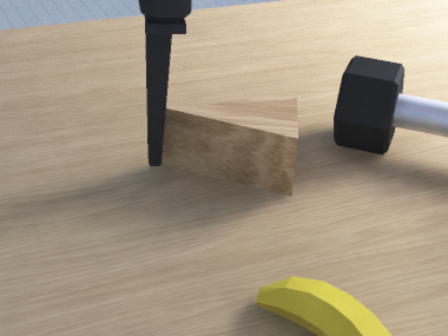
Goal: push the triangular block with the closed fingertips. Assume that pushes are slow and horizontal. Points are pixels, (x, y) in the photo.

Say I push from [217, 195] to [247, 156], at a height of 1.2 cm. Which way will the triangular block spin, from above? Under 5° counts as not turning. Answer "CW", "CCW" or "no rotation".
no rotation
